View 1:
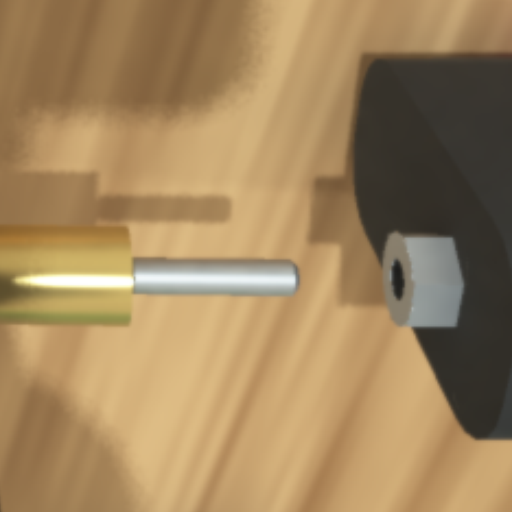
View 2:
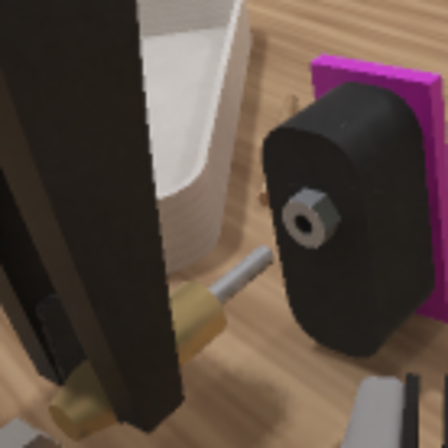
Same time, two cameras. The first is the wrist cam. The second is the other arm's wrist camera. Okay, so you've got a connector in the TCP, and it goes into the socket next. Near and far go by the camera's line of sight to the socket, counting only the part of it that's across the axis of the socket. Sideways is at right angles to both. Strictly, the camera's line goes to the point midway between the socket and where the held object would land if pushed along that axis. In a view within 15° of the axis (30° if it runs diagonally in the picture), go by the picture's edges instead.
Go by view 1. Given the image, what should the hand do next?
It's lined up and straight, so guide it straight in.
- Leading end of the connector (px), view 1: (296, 277)
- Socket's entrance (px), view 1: (397, 279)
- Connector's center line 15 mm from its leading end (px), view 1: (155, 276)
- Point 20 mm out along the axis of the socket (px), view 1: (208, 278)
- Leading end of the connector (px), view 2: (267, 253)
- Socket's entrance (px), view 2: (303, 224)
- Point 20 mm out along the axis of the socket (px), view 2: (235, 280)
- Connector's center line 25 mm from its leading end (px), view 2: (175, 330)
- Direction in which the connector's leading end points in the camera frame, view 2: [0.52, -0.45, 0.72]
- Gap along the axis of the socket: 10.7 mm
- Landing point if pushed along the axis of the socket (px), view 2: (303, 224)
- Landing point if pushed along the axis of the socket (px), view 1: (398, 278)
